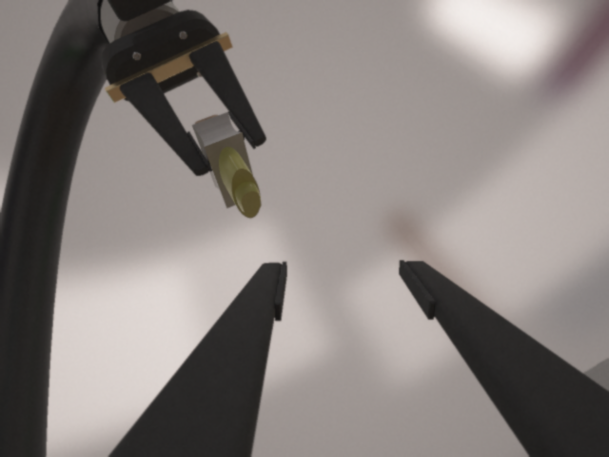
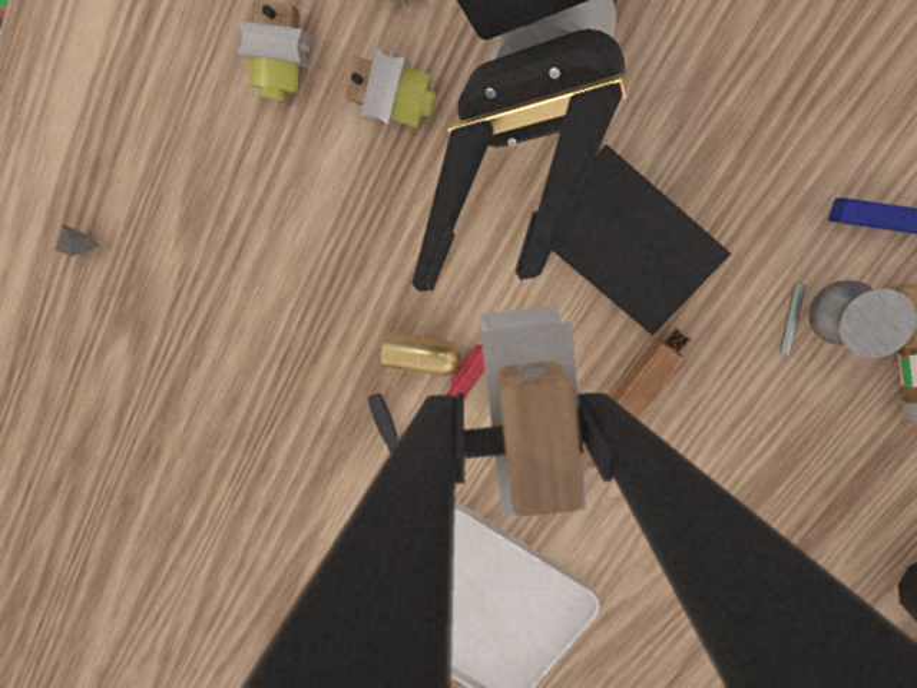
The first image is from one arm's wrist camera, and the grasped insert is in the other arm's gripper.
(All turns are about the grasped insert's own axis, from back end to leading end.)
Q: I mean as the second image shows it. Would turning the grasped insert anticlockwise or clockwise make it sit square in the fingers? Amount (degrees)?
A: Clockwise, 6°
